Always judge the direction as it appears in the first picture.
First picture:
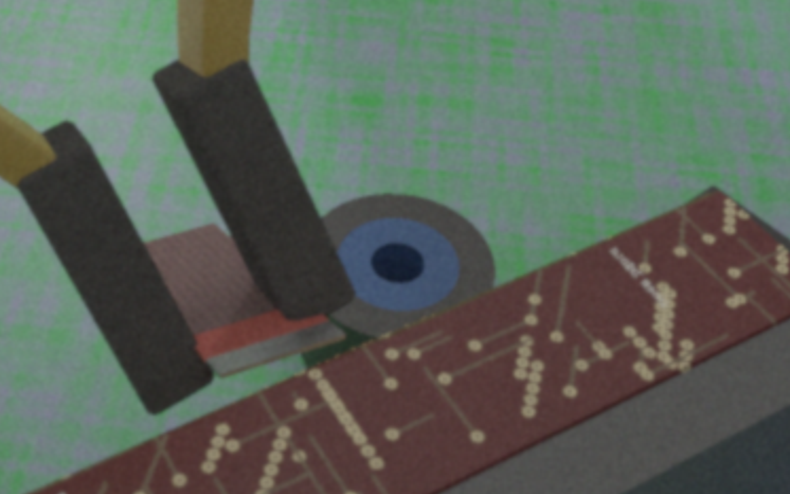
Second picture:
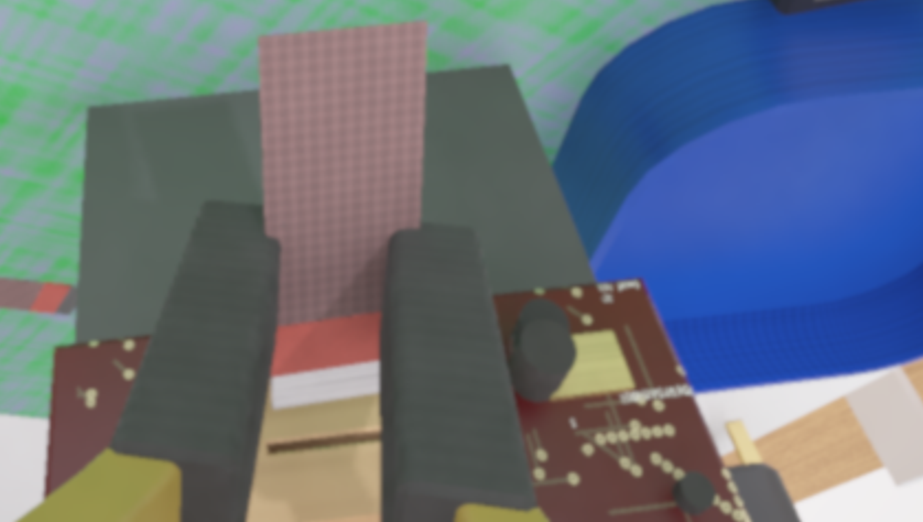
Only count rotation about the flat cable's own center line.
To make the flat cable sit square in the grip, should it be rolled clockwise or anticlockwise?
Anticlockwise
